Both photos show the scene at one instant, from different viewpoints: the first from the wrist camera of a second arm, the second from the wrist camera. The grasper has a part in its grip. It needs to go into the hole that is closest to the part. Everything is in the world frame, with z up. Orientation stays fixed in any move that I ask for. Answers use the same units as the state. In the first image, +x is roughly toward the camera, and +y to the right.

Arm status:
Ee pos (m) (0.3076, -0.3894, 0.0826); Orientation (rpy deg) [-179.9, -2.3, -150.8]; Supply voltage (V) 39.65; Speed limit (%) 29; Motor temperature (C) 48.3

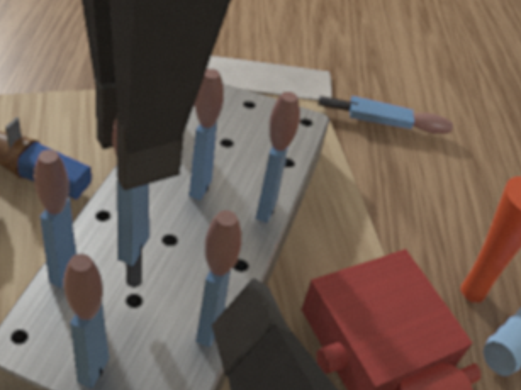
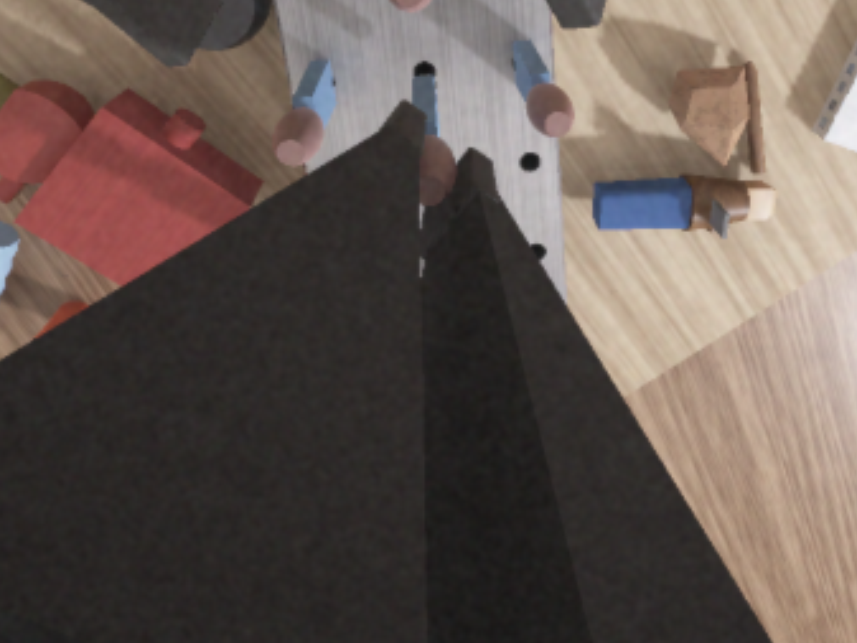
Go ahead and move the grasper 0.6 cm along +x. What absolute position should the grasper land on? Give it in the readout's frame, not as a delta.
(0.3136, -0.3894, 0.0826)
